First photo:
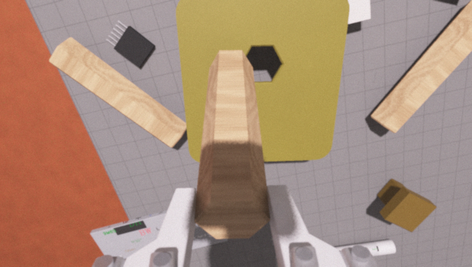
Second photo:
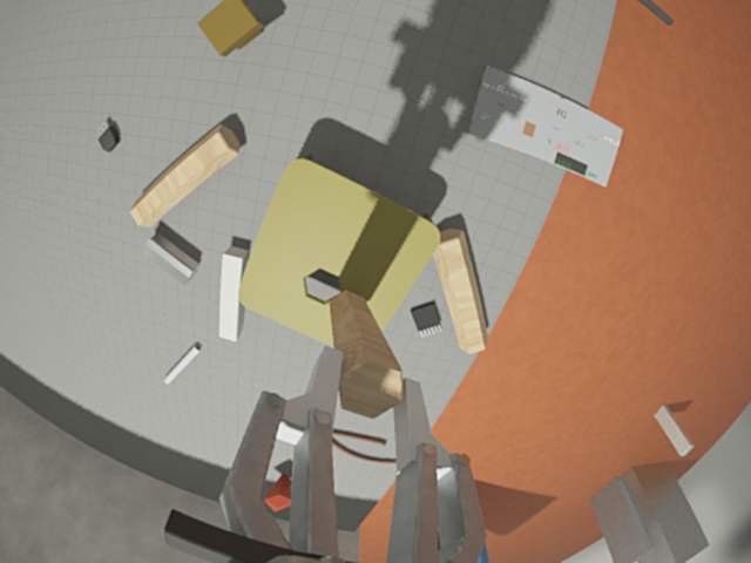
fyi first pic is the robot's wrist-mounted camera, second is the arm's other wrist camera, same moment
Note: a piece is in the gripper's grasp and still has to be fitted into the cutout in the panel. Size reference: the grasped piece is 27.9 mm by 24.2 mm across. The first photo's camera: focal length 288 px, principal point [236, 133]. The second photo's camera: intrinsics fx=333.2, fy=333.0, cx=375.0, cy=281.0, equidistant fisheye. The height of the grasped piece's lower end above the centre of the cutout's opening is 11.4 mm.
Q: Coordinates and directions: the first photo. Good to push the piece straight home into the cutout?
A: Not yet. Swing the piece's rear end 18 degrees up in the image, pivoting on its tip. Shift the piece 21.4 mm right and 1.0 mm down in the image. Then push it straight in.
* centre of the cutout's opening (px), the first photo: [262, 65]
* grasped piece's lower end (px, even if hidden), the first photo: [231, 67]
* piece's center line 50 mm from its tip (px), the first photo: [231, 115]
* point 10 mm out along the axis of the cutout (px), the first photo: [263, 67]
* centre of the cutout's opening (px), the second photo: [322, 286]
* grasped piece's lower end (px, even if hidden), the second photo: [347, 309]
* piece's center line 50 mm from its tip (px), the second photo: [354, 334]
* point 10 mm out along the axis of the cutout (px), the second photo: [320, 293]
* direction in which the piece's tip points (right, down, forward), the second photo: [-0.16, -0.19, 0.97]
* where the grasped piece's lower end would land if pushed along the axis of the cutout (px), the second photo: [348, 300]
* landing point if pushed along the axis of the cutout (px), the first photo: [230, 63]
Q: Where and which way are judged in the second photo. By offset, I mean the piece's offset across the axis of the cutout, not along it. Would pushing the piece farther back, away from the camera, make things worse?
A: Yes
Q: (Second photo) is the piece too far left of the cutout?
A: no
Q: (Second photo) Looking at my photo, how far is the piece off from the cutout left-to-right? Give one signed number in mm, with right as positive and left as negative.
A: +20.4 mm
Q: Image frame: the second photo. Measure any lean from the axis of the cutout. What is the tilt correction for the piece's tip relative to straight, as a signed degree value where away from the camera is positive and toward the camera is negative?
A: -18°
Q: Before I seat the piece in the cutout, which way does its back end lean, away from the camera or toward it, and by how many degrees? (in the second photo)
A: Toward the camera, by 18 degrees.
